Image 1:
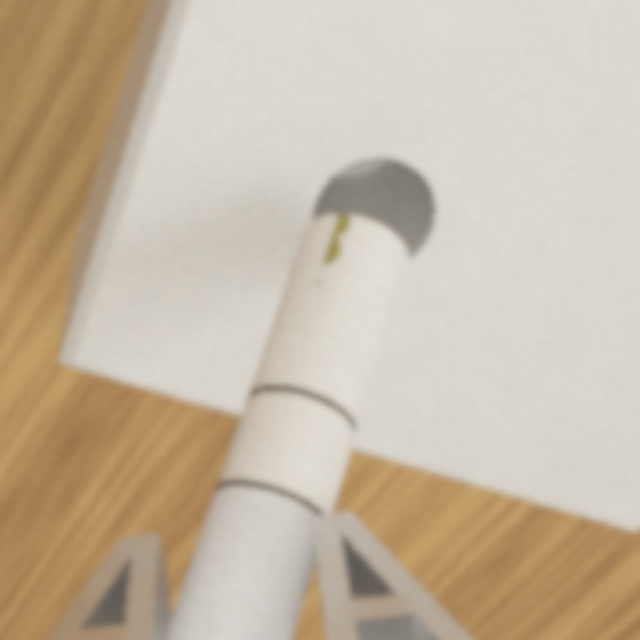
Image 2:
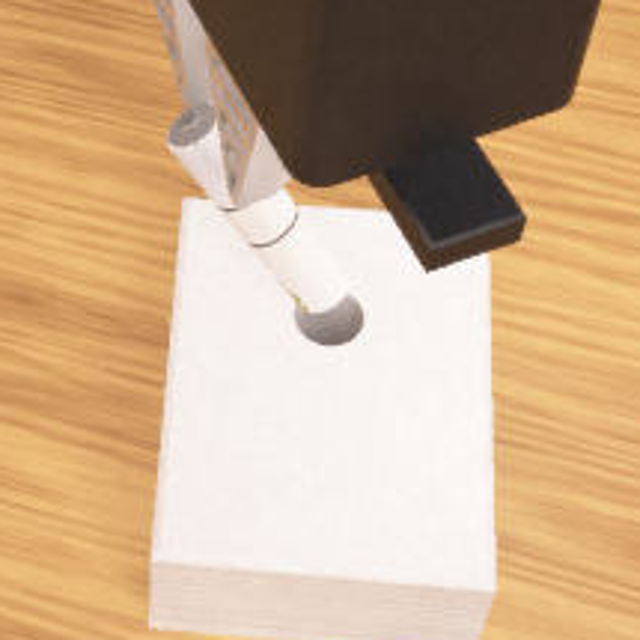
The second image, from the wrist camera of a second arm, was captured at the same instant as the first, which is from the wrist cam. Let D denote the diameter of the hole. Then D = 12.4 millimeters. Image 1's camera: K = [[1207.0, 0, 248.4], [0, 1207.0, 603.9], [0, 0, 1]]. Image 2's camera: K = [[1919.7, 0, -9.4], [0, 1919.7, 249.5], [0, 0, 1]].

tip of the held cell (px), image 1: (356, 246)
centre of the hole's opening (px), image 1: (374, 218)
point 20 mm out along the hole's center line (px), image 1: (400, 323)
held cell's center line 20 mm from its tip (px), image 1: (297, 428)
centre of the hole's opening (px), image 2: (329, 316)
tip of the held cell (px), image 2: (324, 290)
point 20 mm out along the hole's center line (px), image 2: (338, 251)
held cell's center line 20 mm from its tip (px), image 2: (266, 218)
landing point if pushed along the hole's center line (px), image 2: (322, 306)
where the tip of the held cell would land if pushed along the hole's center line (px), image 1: (351, 222)

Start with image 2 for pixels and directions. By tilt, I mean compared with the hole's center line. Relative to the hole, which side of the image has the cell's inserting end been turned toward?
Right

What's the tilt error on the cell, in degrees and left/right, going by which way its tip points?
34° right

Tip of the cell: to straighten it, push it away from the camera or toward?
Away

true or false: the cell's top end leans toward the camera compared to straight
false

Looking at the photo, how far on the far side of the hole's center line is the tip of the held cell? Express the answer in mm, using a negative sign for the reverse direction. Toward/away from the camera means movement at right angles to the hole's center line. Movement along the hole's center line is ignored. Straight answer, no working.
2

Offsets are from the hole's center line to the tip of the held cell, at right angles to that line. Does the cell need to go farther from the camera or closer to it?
Closer to the camera, by 2 mm.

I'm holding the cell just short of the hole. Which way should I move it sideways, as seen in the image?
Right.
